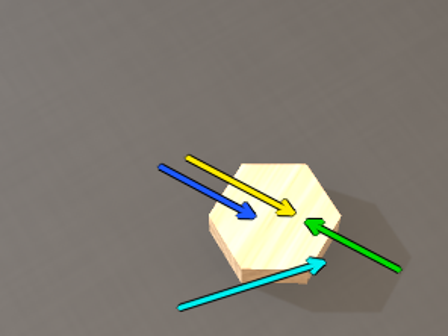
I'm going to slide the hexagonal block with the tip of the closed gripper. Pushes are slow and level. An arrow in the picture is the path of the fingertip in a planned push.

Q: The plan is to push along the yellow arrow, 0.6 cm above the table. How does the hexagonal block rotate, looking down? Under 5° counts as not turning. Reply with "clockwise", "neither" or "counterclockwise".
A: clockwise
